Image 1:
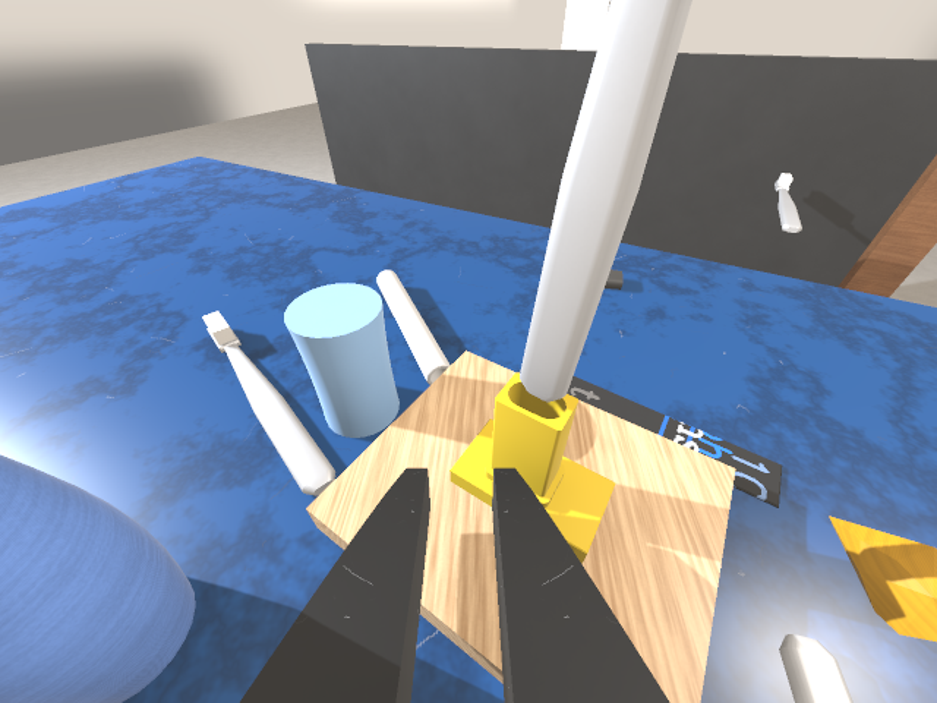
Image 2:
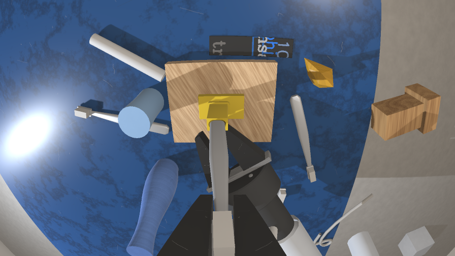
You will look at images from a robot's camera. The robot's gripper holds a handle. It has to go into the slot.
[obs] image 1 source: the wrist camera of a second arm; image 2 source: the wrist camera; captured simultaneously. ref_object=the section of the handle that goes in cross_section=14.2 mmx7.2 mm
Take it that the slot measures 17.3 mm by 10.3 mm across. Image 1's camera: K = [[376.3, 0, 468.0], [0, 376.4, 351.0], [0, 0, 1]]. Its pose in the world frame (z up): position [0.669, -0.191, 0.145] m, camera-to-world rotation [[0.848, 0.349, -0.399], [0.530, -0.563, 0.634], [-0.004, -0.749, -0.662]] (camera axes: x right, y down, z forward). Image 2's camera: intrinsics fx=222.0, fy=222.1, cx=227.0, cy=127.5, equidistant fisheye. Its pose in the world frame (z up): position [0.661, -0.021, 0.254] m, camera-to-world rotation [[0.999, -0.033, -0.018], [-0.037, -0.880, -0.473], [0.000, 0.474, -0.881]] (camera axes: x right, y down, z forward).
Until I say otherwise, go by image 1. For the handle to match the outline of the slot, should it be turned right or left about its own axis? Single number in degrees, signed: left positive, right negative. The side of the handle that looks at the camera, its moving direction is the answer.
-0.5
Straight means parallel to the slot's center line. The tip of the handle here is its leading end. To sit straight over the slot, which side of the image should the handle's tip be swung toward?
Right
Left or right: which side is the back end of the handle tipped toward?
Right
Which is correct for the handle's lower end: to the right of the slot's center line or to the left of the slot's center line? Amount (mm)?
0.7 mm right
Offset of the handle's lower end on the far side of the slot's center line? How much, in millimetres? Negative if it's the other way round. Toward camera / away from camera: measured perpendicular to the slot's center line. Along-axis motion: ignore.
2.5
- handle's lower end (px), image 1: (540,392)
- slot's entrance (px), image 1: (536,399)
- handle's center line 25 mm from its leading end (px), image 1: (559,325)
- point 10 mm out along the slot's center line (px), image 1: (541,374)
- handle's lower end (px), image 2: (217,122)
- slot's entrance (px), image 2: (217,124)
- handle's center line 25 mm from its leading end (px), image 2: (217,134)
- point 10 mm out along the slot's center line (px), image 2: (216,129)
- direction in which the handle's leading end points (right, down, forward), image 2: [-0.06, -0.46, 0.89]
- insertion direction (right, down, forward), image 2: [0.00, -0.47, 0.88]
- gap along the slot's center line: 0.4 mm
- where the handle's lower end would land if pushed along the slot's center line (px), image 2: (217,122)
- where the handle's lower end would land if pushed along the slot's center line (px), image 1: (540,393)
